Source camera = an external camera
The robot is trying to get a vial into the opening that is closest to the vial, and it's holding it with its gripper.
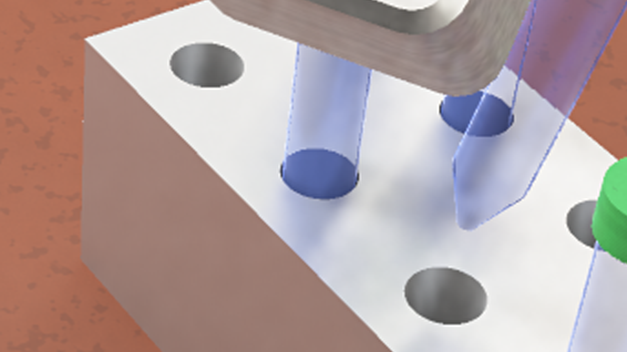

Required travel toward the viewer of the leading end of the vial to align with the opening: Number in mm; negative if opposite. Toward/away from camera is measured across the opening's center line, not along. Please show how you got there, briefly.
Tip at (466, 223), opening at (445, 295)
Gap along the axis ≈ 15.0 mm
Pushed straight in, it lands at (454, 282)
Its miss has a component of 14.9 px away from the viewer
Scale that way ≈ 3.49 px/mm
Offset = 14.9 / 3.49 = 4.3 mm
Answer: 4.3
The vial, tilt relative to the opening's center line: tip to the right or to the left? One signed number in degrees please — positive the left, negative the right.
11
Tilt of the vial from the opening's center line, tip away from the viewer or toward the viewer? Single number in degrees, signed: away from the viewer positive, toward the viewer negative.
3
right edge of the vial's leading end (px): (475, 226)
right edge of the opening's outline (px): (487, 303)
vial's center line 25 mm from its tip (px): (513, 129)
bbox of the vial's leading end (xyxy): [456, 215, 475, 230]
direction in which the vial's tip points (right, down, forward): [-0.28, 0.62, 0.73]
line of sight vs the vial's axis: 48°
